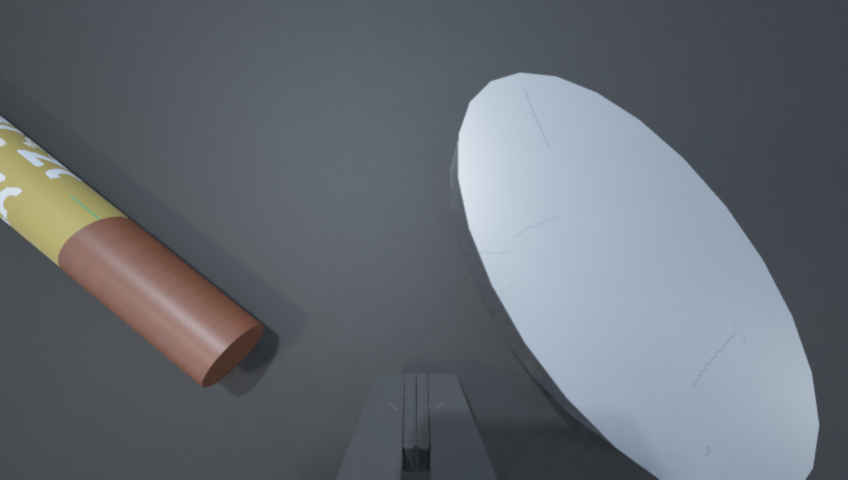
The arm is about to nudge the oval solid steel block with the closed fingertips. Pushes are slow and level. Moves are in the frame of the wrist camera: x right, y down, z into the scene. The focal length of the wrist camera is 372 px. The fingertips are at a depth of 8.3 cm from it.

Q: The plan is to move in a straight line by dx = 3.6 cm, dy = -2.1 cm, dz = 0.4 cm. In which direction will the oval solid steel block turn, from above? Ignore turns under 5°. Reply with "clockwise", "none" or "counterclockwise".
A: none

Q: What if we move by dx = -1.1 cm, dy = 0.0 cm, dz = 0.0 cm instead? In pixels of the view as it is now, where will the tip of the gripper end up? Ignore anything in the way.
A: (368, 384)
